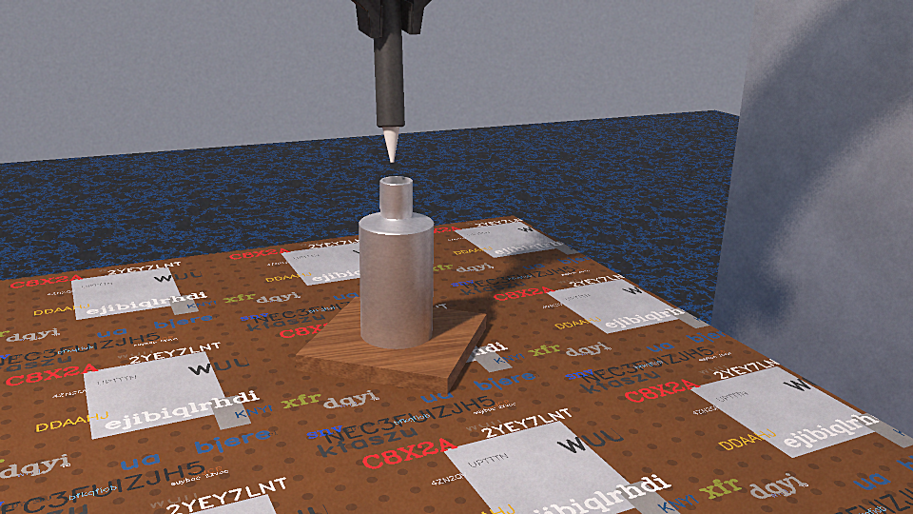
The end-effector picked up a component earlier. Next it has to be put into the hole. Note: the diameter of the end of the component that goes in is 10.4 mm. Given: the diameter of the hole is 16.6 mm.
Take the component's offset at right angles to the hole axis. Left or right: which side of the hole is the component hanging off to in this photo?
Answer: left
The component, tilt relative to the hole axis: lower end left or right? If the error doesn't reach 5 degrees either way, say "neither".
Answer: neither
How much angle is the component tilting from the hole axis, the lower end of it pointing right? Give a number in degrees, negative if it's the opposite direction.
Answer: 2
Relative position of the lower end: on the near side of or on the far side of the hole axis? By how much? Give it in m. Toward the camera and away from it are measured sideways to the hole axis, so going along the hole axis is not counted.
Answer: Hard to tell from this view: somewhere between 0.0030 m to the near side and 0.0070 m to the far side. I'd look again from closer, or from another side.
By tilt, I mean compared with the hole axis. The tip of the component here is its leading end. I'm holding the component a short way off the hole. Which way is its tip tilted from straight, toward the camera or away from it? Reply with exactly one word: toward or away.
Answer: toward
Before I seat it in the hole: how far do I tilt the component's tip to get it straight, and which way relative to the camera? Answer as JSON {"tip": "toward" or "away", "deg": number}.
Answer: {"tip": "away", "deg": 12}
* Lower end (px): (392,162)
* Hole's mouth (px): (396,180)
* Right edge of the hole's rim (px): (410,180)
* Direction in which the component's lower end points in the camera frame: [0.03, 0.99, 0.14]
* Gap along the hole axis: 0.0115 m
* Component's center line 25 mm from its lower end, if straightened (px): (392,120)
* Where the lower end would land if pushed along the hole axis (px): (392,180)
